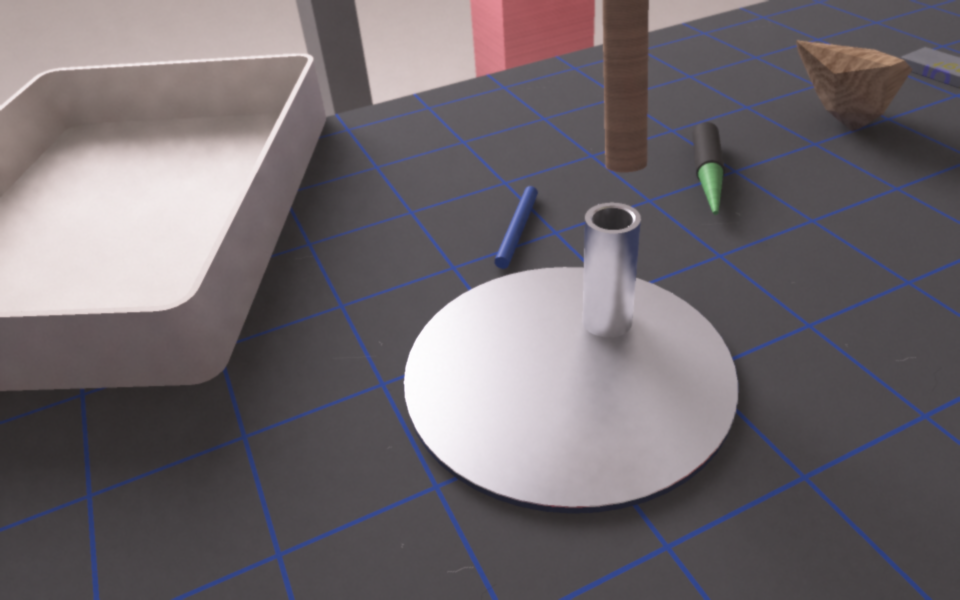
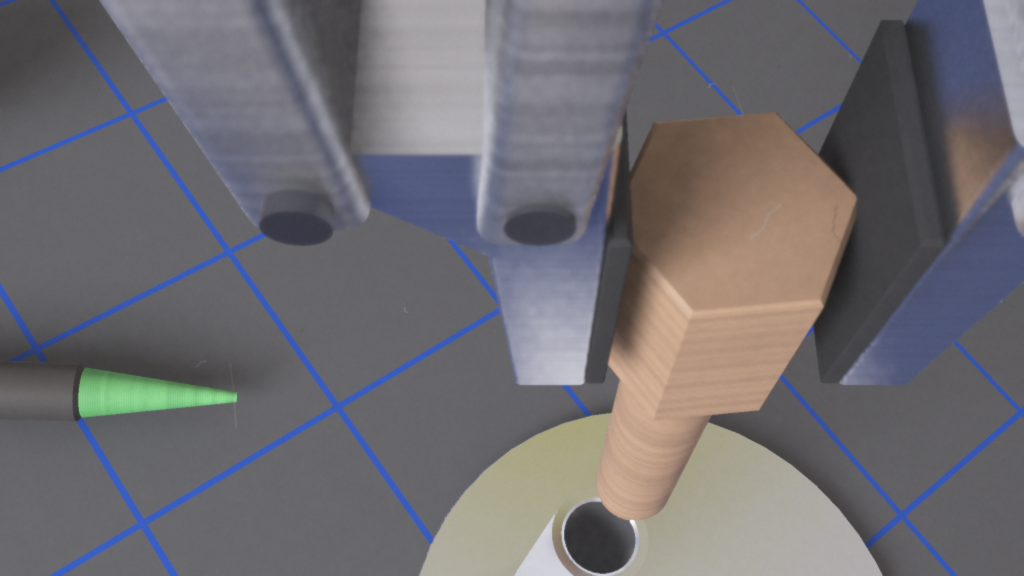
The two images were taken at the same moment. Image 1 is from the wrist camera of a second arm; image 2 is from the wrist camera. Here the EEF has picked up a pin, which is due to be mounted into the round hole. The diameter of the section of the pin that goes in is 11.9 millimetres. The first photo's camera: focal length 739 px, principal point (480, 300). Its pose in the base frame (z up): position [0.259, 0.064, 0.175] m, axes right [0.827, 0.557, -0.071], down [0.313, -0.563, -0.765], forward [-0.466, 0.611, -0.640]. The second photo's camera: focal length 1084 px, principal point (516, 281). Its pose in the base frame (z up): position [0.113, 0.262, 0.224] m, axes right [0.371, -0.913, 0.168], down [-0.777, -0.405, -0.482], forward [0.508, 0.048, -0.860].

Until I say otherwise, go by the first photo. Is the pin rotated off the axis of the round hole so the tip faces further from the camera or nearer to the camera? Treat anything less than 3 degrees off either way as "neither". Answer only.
nearer
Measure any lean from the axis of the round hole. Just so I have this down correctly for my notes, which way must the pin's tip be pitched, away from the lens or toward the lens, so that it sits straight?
Away
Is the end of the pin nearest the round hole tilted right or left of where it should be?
right
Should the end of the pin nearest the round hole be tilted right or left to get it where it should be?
left
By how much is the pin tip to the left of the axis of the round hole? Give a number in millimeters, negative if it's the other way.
-3.1
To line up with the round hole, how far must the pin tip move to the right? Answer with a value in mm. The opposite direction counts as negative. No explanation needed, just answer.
-3.1
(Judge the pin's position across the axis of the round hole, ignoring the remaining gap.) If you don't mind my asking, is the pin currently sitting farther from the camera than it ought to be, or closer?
closer
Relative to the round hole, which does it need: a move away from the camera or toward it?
away
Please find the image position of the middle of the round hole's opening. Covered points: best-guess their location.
(612, 217)
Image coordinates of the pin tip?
(626, 165)
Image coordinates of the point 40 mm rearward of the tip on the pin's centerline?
(625, 20)
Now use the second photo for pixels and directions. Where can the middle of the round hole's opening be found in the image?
(600, 536)
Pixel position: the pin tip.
(633, 483)
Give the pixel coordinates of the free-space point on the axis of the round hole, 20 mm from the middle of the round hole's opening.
(630, 500)
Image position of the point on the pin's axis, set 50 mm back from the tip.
(675, 370)
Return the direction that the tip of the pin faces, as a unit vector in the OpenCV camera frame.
[0.00, 0.43, 0.90]
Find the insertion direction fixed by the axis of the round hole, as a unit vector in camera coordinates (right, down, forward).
[-0.17, 0.48, 0.86]
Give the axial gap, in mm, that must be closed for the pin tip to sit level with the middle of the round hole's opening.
19.0 mm
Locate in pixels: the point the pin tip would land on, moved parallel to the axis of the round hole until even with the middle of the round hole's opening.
(604, 518)
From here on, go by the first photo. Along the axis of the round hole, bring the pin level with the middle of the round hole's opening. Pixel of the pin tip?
(622, 219)
